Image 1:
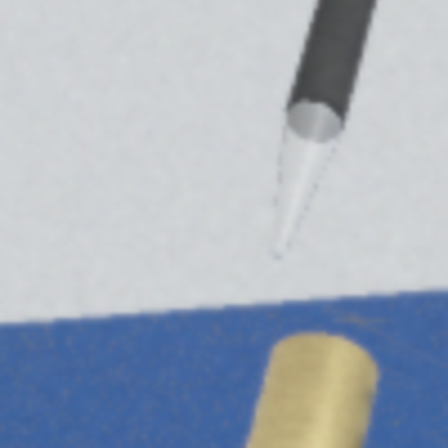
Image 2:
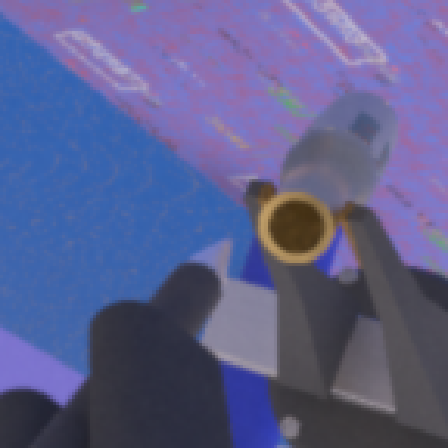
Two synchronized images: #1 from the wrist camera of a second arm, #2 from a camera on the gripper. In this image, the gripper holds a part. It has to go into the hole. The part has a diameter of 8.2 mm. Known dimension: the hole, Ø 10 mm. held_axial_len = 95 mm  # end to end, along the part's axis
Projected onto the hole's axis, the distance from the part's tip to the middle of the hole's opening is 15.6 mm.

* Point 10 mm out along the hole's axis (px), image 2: [286, 241]
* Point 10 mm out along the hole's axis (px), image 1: [339, 304]
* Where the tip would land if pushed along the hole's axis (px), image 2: [244, 221]
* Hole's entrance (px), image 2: [295, 227]
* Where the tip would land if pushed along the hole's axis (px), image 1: [250, 353]
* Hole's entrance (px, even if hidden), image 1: [324, 368]
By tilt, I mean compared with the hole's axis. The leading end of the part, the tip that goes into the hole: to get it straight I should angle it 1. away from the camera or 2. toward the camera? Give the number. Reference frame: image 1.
2
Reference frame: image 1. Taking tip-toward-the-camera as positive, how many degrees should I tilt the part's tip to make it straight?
2 degrees
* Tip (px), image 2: [227, 243]
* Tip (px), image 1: [276, 256]
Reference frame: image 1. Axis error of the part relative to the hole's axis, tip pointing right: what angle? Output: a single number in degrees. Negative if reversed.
0
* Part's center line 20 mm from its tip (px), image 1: [308, 141]
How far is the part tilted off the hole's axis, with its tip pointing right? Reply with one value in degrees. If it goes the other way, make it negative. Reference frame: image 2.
0
